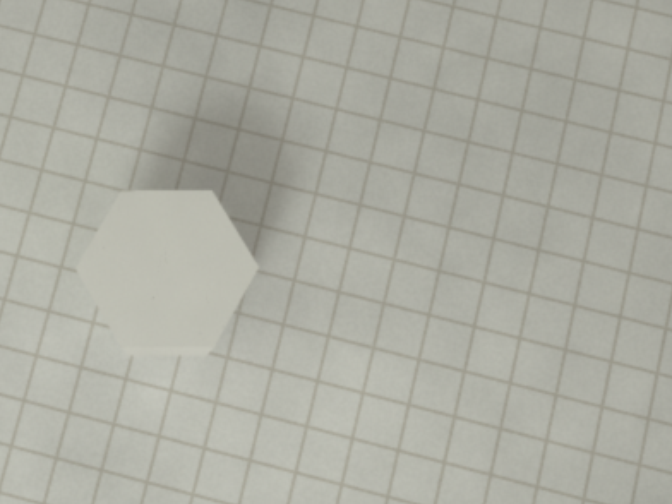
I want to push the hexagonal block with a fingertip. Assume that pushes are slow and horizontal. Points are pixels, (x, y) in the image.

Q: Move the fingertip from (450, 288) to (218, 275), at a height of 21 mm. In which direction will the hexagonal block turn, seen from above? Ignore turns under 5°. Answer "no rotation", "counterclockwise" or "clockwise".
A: no rotation
